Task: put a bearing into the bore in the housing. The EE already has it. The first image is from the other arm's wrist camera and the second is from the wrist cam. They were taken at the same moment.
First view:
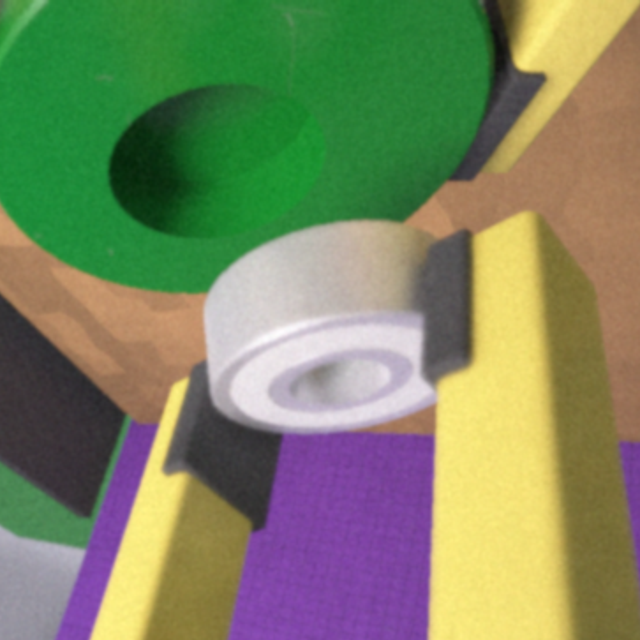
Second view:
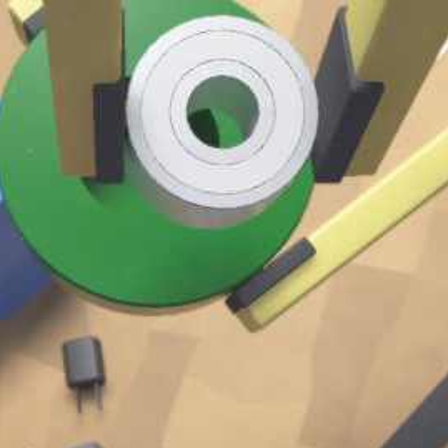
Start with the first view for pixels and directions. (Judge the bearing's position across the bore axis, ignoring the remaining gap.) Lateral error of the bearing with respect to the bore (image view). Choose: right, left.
Right
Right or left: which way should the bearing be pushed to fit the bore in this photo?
It should be pushed to the left.
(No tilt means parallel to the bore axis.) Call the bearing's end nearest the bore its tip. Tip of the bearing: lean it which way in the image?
Right
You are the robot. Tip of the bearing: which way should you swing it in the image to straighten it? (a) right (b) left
a
